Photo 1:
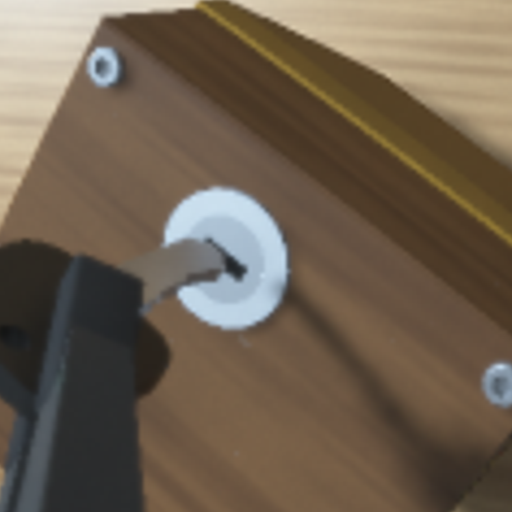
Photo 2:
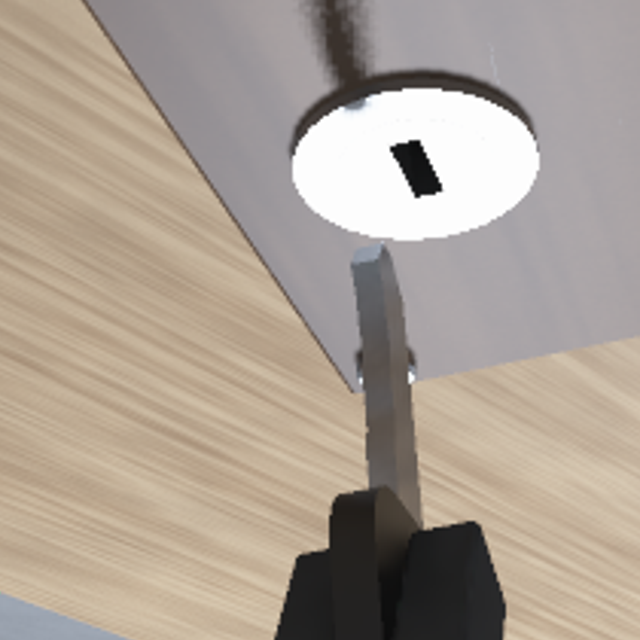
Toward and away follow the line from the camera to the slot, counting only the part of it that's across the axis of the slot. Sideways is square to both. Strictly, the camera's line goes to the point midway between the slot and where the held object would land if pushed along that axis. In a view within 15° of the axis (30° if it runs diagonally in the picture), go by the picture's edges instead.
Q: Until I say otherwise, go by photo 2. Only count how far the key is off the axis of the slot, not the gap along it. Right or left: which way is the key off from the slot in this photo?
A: It's off to the left.
